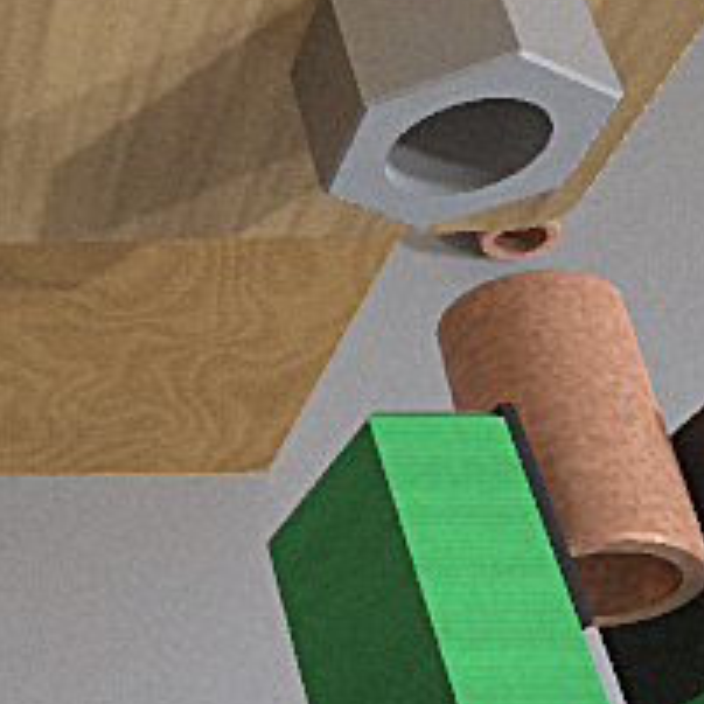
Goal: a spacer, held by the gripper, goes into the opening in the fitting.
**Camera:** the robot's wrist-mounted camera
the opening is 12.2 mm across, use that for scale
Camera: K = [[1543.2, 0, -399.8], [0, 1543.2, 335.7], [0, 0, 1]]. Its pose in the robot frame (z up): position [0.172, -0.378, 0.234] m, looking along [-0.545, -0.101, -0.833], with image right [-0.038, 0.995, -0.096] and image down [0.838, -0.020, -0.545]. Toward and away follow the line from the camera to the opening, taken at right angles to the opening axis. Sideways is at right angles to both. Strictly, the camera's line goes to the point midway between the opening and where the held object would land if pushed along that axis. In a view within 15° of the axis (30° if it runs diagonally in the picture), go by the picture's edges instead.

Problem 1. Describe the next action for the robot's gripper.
Tilt the spacer's back end 2° to the right and 7° further from the camera, pivoting on its tip. Move the spacer 2.0 mm further from the camera. Then slide it straight in.
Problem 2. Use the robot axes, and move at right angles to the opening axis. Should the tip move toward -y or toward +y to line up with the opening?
+y
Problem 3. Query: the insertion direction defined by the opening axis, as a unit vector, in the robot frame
[-1.00, 0.00, 0.00]
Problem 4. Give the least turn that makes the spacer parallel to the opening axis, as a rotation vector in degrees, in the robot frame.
[0, 5, 5]
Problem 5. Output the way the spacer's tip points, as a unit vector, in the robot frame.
[-0.99, 0.09, -0.09]
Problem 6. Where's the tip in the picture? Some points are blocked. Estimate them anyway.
x=527, y=321
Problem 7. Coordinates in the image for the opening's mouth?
x=467, y=148
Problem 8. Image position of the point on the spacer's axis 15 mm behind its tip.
x=577, y=494
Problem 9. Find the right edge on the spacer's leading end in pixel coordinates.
x=622, y=299
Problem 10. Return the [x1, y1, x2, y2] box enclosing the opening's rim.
[385, 97, 552, 195]
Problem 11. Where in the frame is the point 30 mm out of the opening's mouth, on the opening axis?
x=581, y=478
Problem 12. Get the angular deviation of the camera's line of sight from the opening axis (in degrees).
55
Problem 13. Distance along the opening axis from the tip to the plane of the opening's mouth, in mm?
17.9 mm
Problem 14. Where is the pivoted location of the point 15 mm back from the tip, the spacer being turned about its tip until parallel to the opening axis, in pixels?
x=591, y=504
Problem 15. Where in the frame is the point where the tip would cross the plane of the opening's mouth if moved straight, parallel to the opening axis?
x=463, y=134
